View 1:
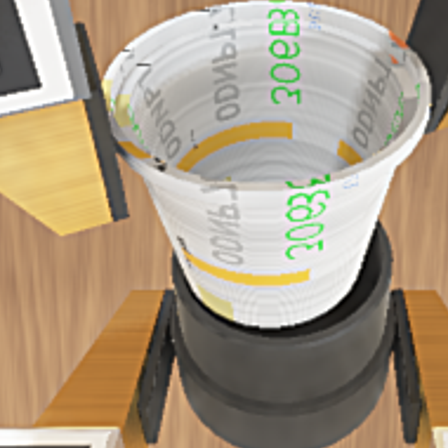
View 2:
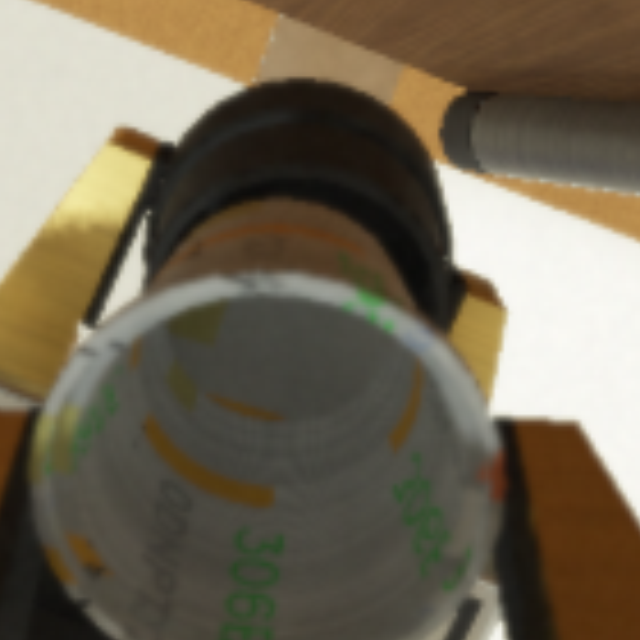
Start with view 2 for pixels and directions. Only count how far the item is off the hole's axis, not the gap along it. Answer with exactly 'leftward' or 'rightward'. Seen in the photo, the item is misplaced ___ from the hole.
leftward

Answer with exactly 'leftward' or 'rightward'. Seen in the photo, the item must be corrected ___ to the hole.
rightward
